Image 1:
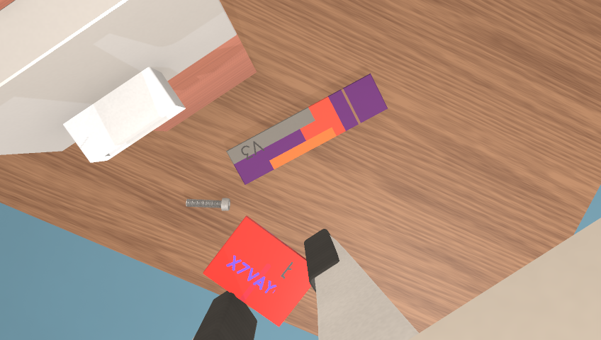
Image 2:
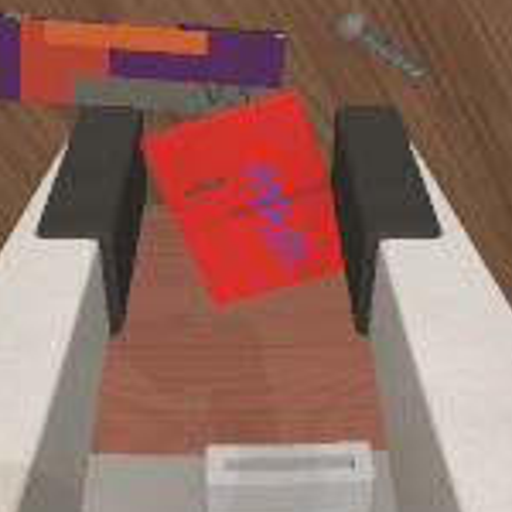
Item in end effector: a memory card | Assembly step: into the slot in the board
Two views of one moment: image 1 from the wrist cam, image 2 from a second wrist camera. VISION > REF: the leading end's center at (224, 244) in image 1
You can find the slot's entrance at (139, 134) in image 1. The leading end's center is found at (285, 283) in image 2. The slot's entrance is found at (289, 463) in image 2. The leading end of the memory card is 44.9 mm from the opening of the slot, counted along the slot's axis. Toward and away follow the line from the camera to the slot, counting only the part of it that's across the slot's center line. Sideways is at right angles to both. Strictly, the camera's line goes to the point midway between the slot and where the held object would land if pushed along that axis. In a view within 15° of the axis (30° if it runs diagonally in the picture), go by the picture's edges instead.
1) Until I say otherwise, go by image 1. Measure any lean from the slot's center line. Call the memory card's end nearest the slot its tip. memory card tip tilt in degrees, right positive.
-19
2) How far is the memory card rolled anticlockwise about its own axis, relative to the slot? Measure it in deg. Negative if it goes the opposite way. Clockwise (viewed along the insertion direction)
-1
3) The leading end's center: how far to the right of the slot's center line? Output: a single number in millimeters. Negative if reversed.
2
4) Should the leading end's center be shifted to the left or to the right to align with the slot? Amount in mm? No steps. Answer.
2 mm left
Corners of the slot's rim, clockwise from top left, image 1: (104, 156), (170, 112), (174, 113), (110, 155)
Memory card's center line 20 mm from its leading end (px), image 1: (272, 278)
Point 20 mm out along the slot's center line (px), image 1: (175, 186)
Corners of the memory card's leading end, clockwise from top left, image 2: (216, 299), (356, 258), (357, 265), (215, 306)
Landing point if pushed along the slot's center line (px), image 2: (278, 463)
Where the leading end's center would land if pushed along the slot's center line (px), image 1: (145, 130)
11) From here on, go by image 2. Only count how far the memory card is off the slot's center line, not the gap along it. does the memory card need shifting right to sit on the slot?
yes
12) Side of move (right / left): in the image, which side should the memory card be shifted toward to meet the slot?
Right
